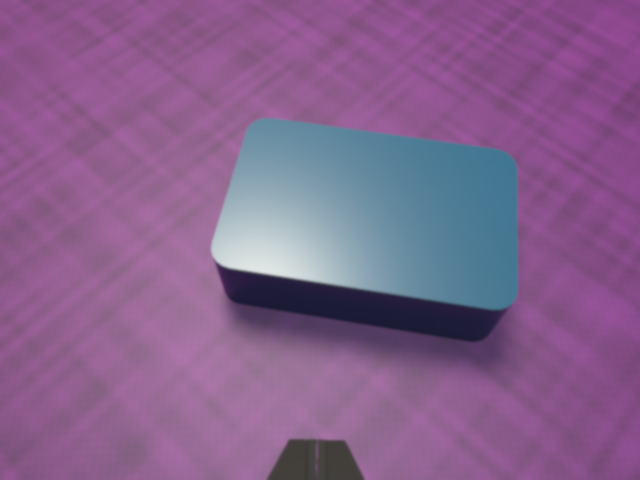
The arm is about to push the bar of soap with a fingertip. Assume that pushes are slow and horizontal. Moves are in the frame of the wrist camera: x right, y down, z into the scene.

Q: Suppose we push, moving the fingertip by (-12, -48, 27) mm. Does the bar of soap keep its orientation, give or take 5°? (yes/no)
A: no
